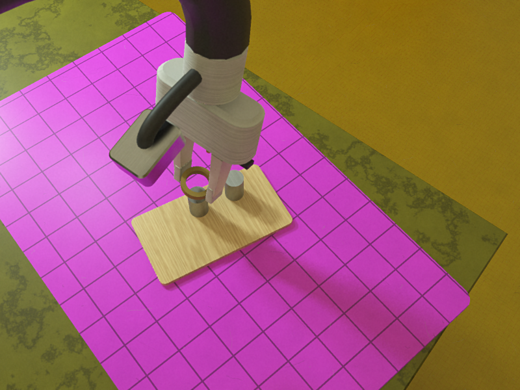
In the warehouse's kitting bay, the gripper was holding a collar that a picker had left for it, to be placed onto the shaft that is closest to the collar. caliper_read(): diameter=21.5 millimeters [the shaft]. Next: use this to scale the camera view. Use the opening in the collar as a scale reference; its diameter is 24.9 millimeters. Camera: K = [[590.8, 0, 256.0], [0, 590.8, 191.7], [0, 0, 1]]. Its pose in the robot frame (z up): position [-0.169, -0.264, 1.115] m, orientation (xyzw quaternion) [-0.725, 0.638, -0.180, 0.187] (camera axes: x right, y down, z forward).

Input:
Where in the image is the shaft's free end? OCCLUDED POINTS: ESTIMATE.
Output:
(197, 194)
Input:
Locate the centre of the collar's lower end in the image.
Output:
(197, 184)
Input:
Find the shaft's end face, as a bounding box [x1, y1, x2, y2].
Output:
[187, 186, 207, 203]
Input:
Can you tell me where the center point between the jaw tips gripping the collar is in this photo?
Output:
(197, 186)
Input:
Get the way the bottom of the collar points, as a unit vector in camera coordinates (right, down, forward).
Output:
[-0.17, 0.40, 0.90]
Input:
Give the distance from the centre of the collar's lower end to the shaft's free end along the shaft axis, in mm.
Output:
18
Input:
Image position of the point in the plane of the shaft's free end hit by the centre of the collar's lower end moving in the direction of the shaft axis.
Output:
(198, 193)
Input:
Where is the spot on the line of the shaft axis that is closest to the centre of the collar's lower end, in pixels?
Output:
(196, 186)
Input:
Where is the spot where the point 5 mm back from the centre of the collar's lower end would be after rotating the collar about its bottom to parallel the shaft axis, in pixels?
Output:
(196, 182)
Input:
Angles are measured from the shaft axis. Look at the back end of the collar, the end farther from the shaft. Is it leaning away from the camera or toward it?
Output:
Toward it
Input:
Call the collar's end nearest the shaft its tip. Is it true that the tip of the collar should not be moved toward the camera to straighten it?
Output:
No
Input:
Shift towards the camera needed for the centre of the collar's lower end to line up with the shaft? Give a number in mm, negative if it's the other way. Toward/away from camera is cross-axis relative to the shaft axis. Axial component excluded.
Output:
2
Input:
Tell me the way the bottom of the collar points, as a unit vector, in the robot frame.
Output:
[0.09, 0.16, -0.98]
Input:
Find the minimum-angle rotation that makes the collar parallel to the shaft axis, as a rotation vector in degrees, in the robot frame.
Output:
[-9, 5, 0]
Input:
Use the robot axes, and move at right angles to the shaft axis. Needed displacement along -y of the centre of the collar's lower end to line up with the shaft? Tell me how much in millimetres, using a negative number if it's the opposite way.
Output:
-1
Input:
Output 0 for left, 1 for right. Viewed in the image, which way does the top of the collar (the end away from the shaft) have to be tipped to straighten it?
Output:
0
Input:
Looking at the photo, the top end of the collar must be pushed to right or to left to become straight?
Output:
left
